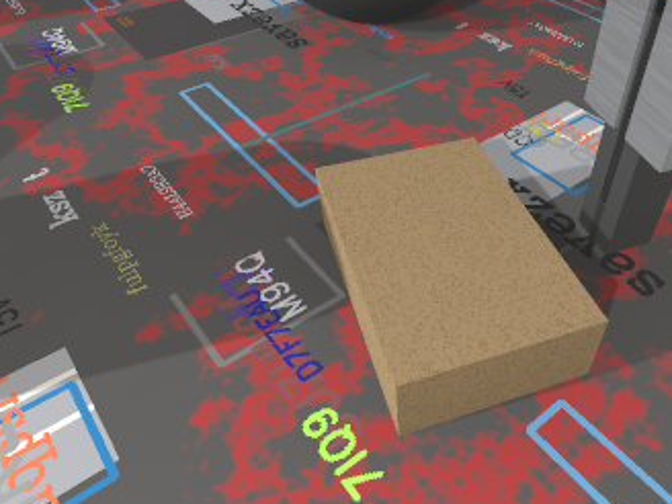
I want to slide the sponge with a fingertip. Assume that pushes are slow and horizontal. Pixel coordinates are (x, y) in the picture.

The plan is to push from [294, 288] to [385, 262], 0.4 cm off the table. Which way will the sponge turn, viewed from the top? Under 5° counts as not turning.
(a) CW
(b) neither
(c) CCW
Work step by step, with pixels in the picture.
In the picture, it goes mostly right.
The center of mass is at [442, 264]. Projected to the push's height, it's at [441, 282].
The push's line passes above the center of mass.
Pushing right, above the center of mass, turns it clockwise.
Answer: a
